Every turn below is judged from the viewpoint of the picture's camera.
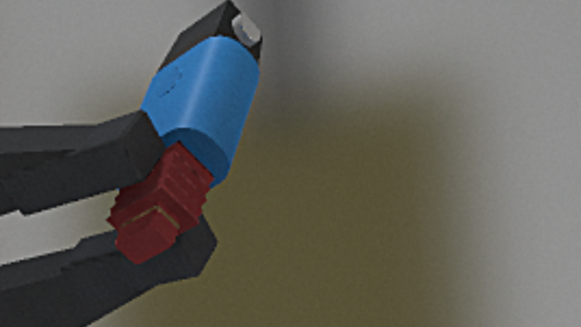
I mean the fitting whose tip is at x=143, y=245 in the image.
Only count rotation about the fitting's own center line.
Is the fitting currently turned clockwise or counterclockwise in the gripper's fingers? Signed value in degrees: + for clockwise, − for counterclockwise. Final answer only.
-12

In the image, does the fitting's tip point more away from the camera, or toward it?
toward
